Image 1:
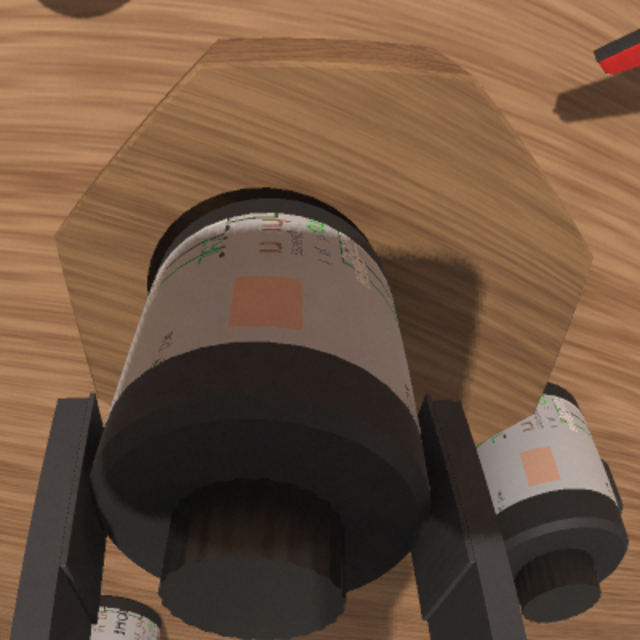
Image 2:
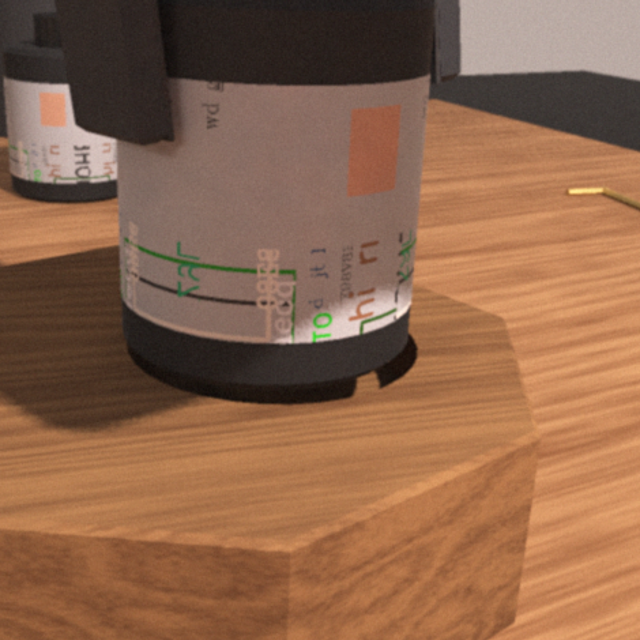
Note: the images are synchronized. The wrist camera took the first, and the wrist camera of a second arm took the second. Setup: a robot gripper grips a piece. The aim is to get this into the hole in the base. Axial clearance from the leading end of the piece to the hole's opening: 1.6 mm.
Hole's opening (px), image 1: (264, 296)
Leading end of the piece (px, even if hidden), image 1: (272, 301)
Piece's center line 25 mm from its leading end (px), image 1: (267, 373)
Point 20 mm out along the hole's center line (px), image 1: (260, 351)
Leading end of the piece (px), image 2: (265, 334)
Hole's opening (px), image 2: (272, 340)
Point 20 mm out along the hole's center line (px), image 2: (275, 237)
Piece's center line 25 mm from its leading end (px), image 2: (269, 202)
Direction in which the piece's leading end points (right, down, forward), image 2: [-0.03, 0.93, 0.37]
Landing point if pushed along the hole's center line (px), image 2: (265, 342)
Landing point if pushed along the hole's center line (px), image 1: (272, 297)
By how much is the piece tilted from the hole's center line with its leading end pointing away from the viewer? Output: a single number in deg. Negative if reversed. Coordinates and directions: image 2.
0.0
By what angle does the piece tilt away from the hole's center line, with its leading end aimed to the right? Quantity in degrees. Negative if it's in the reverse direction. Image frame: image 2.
0.0
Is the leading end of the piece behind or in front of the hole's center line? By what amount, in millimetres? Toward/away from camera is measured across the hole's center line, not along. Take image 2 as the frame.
1 mm in front
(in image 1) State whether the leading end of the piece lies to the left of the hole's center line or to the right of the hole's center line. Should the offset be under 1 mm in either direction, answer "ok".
Right
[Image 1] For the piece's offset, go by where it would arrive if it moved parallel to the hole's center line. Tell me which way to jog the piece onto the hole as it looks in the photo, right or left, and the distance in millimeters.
Left, 2 millimeters
